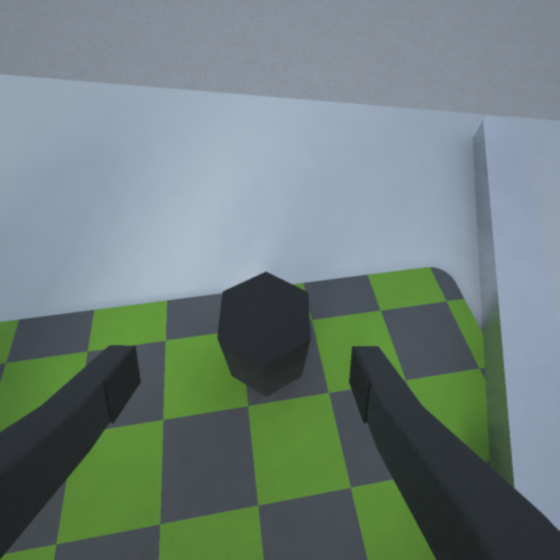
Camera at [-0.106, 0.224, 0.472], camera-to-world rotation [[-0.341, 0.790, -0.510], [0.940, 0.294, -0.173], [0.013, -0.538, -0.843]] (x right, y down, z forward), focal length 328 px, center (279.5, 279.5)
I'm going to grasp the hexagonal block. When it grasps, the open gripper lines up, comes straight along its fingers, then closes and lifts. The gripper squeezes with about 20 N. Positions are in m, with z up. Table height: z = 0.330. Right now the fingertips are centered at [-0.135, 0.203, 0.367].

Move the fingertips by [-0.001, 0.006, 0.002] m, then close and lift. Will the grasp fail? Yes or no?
Yes
